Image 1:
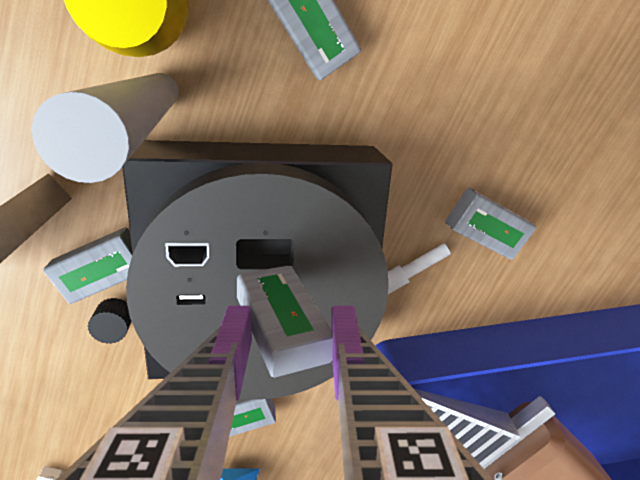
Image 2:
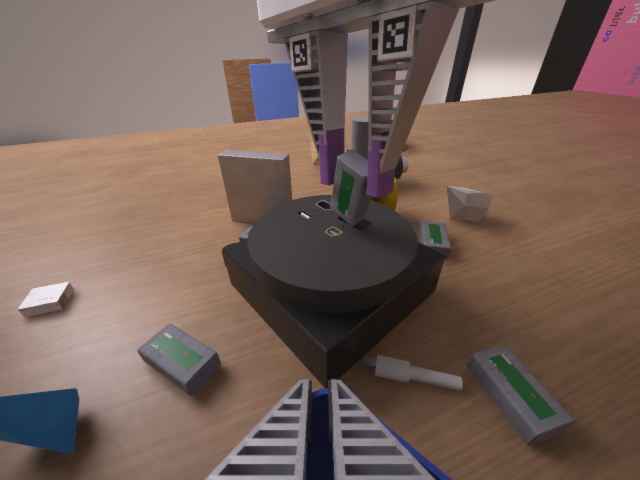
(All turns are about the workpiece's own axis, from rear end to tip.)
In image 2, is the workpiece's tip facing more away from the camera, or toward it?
Away

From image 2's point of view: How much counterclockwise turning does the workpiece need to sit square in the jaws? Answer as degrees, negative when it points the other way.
+5.6

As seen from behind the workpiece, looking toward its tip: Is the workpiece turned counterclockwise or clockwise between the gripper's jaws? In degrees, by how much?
Clockwise, 5.6 degrees
